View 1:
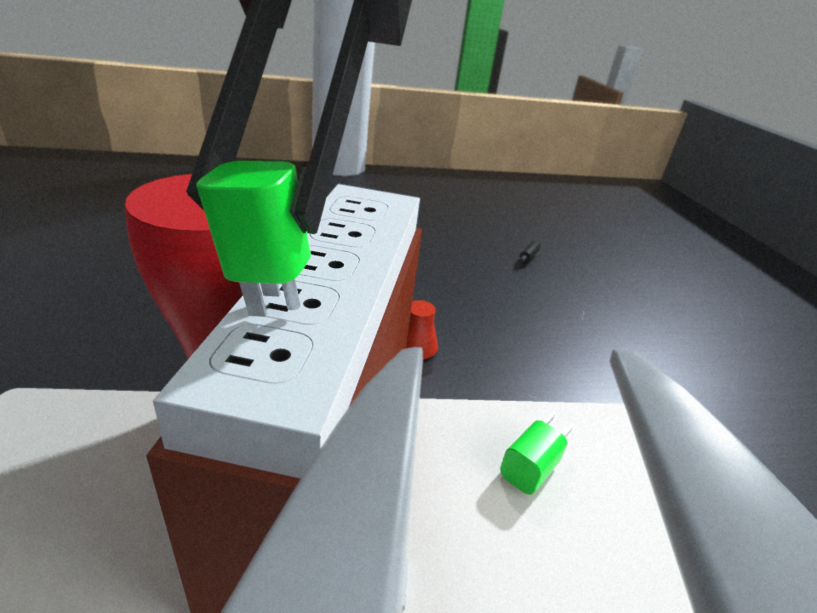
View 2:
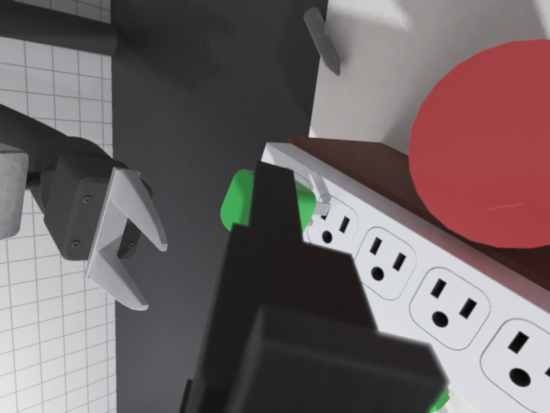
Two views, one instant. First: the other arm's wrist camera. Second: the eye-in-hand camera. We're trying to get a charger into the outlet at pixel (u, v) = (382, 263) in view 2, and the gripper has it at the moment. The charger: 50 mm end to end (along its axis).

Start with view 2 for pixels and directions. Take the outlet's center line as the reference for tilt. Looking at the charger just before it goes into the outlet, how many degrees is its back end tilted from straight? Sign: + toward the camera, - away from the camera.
+4°

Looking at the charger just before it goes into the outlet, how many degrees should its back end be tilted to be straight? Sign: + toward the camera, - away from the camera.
-4°

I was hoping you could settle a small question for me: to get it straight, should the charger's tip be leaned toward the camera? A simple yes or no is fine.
Yes

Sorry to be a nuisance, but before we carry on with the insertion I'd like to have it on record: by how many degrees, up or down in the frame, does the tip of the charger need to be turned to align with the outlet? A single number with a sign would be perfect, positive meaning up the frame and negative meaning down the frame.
+8°

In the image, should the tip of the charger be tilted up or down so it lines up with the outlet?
up

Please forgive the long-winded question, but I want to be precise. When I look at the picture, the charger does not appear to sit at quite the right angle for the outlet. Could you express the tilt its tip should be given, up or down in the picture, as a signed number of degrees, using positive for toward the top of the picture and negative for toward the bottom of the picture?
+8°

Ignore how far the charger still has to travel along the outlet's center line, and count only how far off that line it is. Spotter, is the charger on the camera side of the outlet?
No

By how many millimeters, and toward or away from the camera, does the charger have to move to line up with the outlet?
28.5 mm toward the camera.

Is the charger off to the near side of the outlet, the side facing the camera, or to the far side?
far

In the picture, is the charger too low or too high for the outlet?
It's too high in the picture.

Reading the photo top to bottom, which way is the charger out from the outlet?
Toward the top

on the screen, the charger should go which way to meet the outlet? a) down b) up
a
